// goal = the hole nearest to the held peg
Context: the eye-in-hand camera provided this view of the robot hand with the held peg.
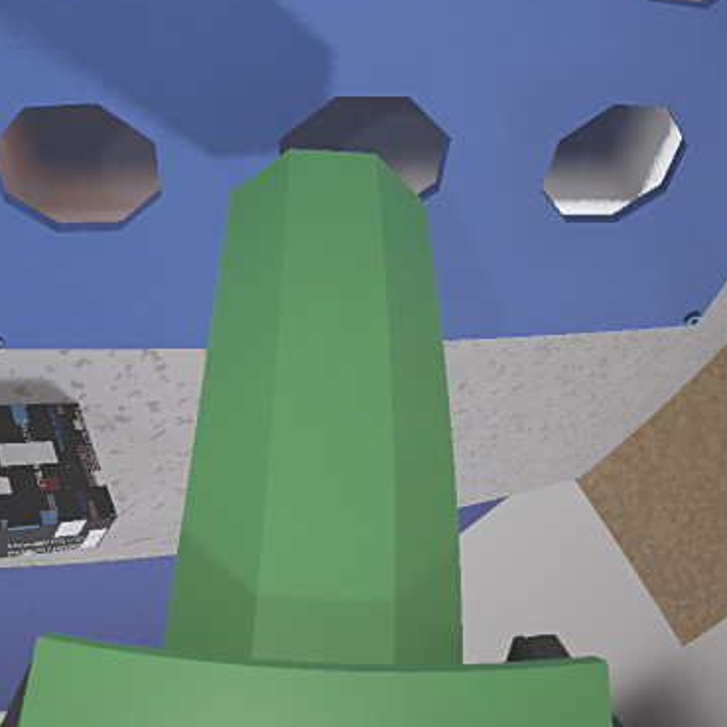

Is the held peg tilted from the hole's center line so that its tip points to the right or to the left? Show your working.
Tip at [325, 221]
50 mm back along its center line: [321, 438]
If it were straight, that would be at [353, 442]
The difference has a component of 30.7 px to the left
At about 6.17 px/mm, that's 30.7 / 6.17 = 5.0 mm
Its rear end leans asin(5.0 / 50) = 6° that way, so its tip points to the right
Answer: right
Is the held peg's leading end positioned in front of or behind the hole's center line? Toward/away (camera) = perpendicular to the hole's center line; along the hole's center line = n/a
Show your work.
Tip at [325, 221], hole at [363, 166]
Gap along the axis ≈ 25.4 mm
Pushed straight in, it lands at [313, 143]
Its miss has a component of 31.2 px toward the viewer
Scale that way ≈ 3.22 px/mm
Offset = 31.2 / 3.22 = 9.7 mm
Answer: in front
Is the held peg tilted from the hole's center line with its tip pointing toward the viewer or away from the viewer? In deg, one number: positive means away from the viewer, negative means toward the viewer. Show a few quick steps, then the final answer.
If it were straight, the held peg would be seen about 46° from end-on
It's seen about 44° from end-on
Its rear end leans 46 - 44 = 2° toward the viewer, so its tip points away from the viewer
Answer: 2
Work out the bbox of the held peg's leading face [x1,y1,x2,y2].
[236, 150, 416, 281]
